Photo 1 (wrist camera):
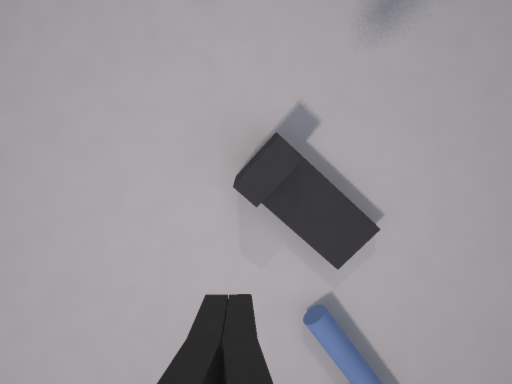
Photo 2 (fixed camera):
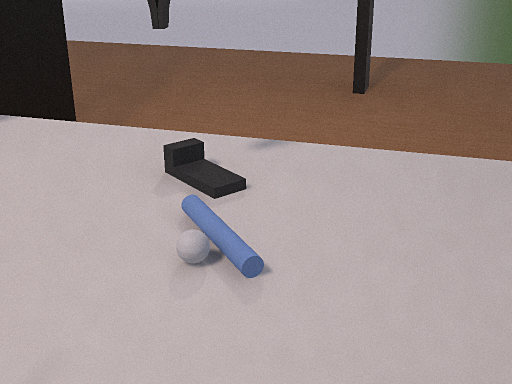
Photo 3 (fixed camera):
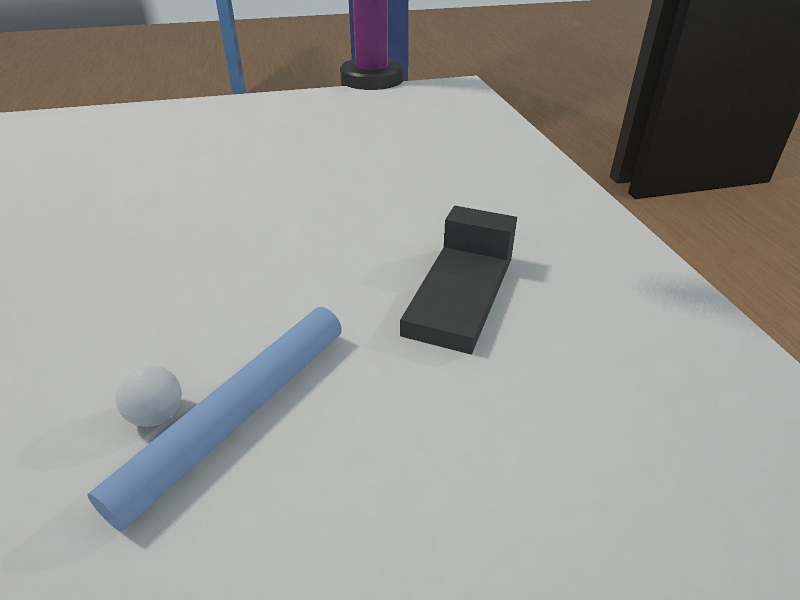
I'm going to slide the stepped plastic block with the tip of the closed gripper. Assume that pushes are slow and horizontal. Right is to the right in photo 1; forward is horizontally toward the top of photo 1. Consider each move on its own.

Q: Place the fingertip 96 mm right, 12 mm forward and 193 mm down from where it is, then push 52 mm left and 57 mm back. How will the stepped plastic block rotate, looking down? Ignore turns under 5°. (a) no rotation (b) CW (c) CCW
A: b

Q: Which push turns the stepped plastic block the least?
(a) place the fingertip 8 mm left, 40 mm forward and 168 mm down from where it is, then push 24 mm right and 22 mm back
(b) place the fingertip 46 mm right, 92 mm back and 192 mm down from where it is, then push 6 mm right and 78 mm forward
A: (a)

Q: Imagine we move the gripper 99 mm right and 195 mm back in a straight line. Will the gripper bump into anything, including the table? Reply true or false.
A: false

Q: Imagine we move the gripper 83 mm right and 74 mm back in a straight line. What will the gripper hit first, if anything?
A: Nothing

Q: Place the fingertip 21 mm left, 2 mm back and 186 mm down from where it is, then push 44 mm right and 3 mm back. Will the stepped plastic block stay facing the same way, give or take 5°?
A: No.

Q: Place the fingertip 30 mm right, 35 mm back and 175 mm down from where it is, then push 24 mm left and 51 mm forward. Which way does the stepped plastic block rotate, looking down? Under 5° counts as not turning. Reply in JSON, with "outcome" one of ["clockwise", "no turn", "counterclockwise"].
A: {"outcome": "clockwise"}

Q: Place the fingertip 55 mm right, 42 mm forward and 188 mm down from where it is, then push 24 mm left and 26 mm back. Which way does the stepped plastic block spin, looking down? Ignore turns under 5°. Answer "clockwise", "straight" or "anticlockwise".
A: anticlockwise

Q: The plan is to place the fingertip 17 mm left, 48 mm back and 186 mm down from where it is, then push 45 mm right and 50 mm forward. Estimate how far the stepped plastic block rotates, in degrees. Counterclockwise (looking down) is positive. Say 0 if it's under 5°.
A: -24

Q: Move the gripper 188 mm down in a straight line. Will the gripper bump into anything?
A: Yes.
